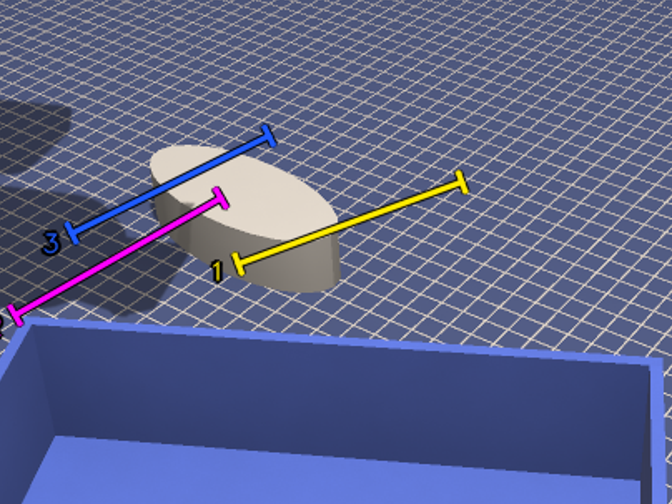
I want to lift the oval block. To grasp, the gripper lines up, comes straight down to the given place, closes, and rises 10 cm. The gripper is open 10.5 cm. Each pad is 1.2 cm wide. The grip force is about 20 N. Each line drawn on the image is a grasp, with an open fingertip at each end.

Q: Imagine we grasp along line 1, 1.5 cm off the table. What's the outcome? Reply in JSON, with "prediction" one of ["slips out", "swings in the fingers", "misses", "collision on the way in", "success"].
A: {"prediction": "slips out"}
